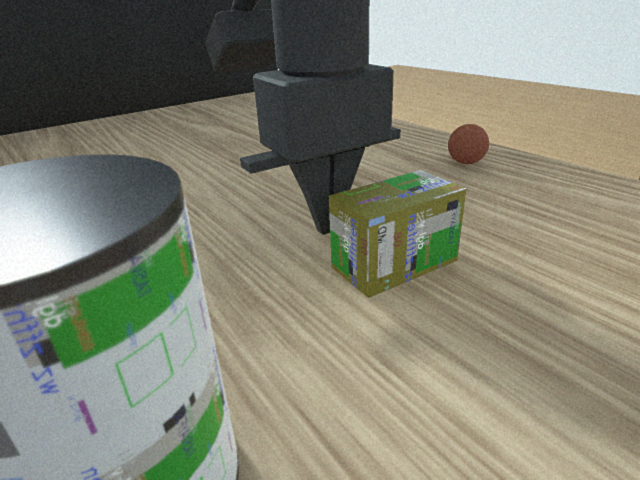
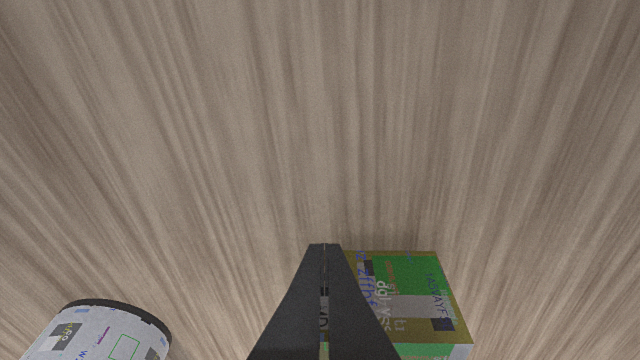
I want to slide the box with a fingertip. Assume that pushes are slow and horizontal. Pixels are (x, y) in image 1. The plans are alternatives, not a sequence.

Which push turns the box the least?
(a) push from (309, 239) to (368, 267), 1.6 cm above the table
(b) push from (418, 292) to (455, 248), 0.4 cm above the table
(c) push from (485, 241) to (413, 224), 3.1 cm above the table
(c)

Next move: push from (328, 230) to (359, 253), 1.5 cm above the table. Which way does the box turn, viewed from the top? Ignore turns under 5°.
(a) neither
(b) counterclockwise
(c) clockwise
b

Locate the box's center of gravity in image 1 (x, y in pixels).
(396, 229)

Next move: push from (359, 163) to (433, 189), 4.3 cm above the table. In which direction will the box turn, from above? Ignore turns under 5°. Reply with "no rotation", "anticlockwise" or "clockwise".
clockwise

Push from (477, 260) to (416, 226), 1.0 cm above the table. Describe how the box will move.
It slides, and turns counterclockwise by about 50° (seen from above).

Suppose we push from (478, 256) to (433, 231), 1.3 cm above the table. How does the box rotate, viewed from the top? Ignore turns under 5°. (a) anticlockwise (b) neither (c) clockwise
a
